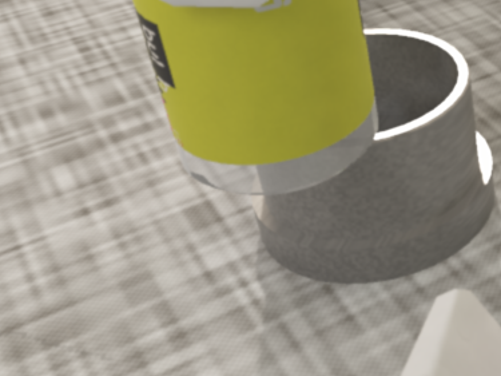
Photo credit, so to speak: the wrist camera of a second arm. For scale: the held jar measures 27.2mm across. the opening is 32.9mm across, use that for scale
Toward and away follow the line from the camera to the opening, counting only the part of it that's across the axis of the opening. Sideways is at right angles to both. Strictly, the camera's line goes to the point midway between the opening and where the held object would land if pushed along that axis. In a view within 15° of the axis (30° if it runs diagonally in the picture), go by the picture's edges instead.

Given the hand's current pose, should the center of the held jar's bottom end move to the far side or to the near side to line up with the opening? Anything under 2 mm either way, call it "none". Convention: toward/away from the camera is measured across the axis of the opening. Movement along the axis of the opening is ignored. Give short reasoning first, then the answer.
Lower end at (284, 145), opening at (357, 81)
Gap along the axis ≈ 1.4 mm
Pushed straight in, it lands at (286, 153)
Its miss has a component of 56.8 px to the near side
Scale that way ≈ 3.4 px/mm
Offset = 56.8 / 3.4 = 16.7 mm
Answer: Far side
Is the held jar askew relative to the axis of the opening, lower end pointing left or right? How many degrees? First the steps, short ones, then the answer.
Lower end at (284, 145)
20 mm back along its center line: (256, 24)
If it were straight, that would be at (255, 24)
The difference has a component of 1.6 px right
At about 7.93 px/mm, that's 1.6 / 7.93 = 0.2 mm
Its rear end leans asin(0.2 / 20) = 1° that way, so its lower end points left
Answer: 1 degree left
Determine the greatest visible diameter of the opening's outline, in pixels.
210
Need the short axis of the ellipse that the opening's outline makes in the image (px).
102
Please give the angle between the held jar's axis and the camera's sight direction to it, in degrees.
57
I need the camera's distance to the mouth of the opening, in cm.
17.1 cm
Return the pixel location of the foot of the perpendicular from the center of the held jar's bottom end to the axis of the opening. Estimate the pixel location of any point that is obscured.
(356, 74)
